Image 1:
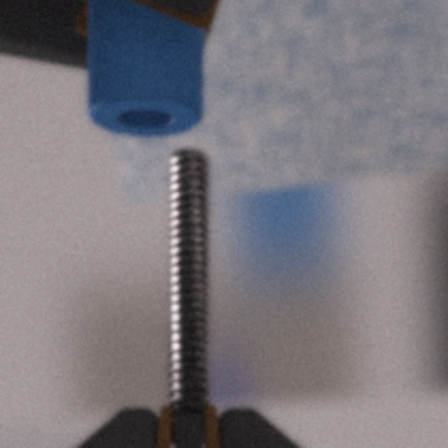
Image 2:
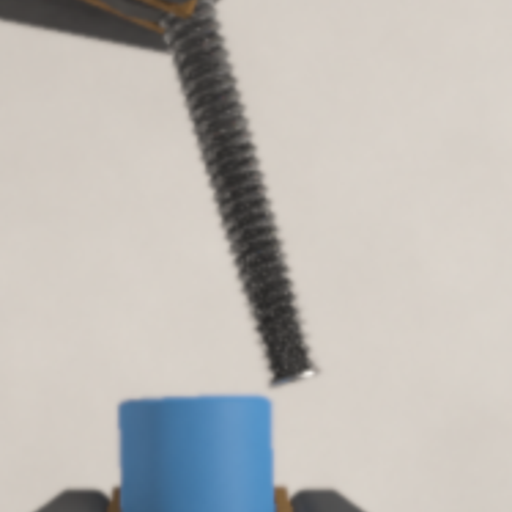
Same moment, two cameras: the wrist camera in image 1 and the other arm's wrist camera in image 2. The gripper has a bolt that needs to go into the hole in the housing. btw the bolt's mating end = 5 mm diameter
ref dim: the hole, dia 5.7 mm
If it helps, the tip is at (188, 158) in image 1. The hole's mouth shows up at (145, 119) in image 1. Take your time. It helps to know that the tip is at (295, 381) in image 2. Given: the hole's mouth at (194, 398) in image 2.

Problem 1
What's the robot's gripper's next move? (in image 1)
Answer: Swing the bolt's back end 15° away from the camera, pivoting on its tip. Shift the bolt 4.9 mm left and 8.9 mm towards the camera. Then slide it straight in.
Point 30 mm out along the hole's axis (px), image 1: (143, 399)
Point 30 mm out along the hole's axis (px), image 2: (183, 13)
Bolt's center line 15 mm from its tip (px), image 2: (244, 209)
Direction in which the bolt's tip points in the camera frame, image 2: [0.29, 0.95, 0.08]
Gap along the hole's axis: 1.4 mm
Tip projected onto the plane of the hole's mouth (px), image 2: (295, 398)
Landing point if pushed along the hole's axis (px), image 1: (188, 146)
